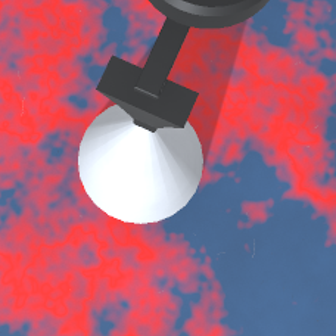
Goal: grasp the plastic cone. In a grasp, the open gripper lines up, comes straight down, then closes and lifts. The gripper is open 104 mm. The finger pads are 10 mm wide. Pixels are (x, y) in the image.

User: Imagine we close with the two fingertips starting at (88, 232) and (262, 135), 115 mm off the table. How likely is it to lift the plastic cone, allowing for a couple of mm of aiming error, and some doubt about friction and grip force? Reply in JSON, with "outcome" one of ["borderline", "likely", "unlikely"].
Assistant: {"outcome": "unlikely"}
